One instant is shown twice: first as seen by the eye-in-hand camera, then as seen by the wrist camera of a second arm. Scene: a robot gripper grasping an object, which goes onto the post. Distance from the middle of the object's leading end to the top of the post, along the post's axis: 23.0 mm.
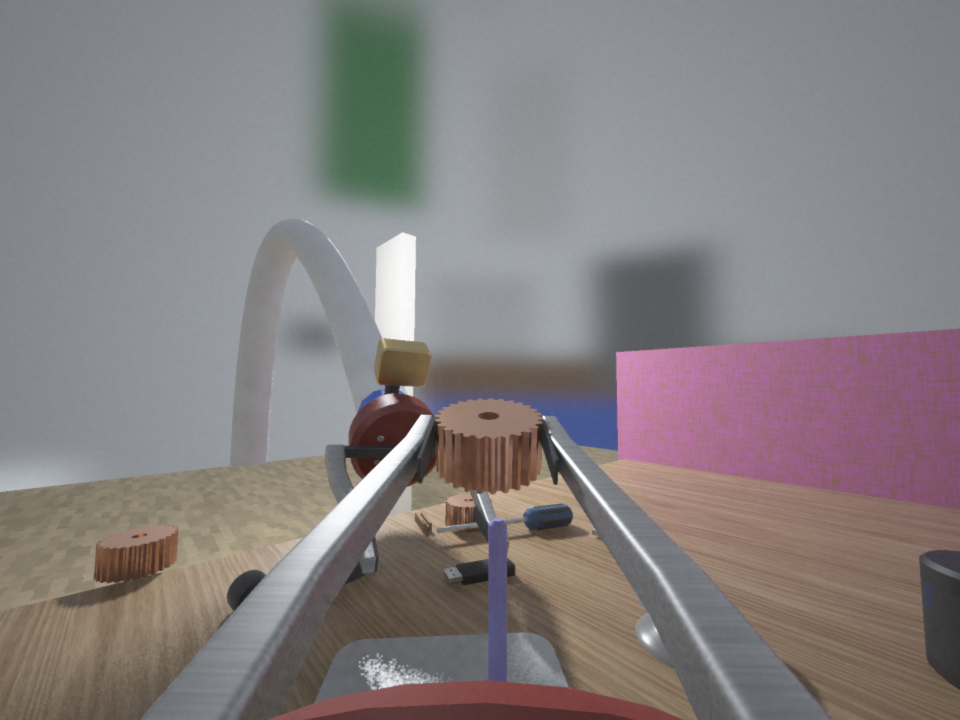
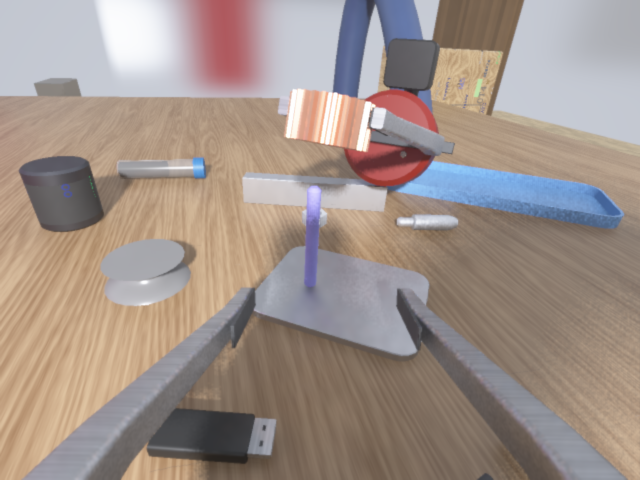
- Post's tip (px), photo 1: (497, 519)
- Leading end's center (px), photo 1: (488, 464)
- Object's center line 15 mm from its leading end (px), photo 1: (488, 431)
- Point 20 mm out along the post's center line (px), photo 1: (497, 470)
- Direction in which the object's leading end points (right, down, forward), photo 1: [0.00, 0.97, 0.23]
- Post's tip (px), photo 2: (314, 187)
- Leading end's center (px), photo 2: (325, 144)
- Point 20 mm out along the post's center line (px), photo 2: (316, 150)
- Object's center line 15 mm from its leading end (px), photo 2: (331, 114)
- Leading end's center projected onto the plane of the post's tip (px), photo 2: (323, 186)
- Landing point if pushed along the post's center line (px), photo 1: (488, 522)

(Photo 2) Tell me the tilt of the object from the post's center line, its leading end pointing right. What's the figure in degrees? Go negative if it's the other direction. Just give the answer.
-7.0

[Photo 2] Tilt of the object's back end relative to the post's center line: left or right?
Right

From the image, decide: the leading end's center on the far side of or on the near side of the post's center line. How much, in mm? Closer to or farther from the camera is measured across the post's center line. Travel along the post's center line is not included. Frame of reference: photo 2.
1 mm to the far side

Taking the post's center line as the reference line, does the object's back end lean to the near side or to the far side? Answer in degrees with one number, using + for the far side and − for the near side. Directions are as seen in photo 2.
+15.6

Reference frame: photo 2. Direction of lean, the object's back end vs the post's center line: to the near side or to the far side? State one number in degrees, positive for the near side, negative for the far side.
-15.6

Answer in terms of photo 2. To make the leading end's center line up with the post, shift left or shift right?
Left

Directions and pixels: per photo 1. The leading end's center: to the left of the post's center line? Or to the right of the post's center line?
Left
